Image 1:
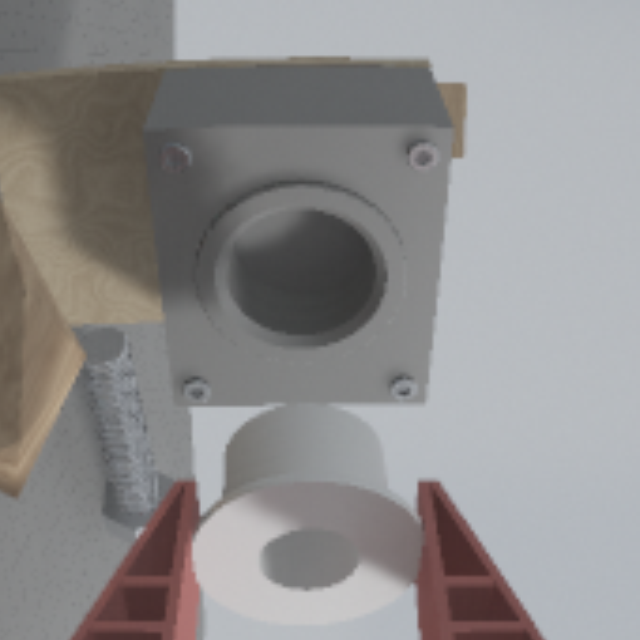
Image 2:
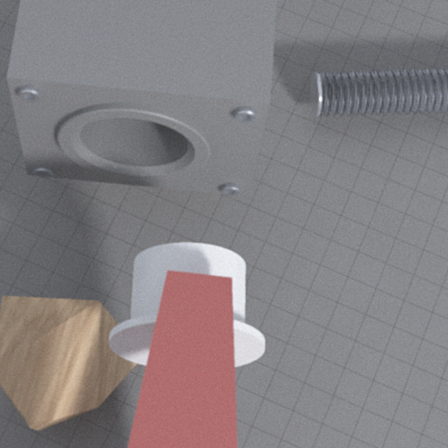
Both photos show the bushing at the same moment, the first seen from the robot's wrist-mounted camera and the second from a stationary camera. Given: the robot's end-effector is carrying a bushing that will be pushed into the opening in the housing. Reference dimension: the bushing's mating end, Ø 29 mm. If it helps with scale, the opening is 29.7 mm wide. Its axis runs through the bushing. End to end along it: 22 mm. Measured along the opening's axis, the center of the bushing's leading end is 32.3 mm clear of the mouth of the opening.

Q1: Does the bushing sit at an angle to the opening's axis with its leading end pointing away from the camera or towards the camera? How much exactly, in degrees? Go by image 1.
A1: 3° towards

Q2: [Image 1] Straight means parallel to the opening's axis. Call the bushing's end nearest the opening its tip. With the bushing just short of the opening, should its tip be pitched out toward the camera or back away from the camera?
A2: Back away from the camera

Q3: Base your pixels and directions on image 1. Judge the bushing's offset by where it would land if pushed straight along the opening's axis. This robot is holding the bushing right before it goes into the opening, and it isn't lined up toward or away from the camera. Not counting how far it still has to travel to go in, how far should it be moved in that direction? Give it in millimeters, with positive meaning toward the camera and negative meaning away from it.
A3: +18 mm

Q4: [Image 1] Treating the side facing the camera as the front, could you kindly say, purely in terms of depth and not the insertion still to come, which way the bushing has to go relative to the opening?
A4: Toward the front

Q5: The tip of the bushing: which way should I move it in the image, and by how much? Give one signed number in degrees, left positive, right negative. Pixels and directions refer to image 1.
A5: -2°

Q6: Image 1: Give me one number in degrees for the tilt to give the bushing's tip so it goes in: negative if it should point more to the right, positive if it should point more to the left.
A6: -2°
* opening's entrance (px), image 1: (301, 280)
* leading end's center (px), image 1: (303, 461)
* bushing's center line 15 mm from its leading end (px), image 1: (307, 526)
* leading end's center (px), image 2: (189, 265)
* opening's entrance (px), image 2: (133, 148)
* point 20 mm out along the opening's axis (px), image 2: (125, 215)
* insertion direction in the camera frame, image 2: [0.09, -0.92, 0.39]
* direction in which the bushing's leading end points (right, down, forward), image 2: [0.04, -0.91, 0.42]
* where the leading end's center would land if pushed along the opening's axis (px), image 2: (199, 154)
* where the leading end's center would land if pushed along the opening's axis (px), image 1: (302, 353)

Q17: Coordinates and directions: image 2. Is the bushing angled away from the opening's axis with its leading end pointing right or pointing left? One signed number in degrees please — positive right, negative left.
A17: -3

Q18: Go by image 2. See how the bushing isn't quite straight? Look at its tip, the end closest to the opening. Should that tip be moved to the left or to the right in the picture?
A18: Right

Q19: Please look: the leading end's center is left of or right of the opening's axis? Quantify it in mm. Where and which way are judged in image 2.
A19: 18 mm right

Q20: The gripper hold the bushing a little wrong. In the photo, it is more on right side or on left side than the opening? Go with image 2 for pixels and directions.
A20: Right side
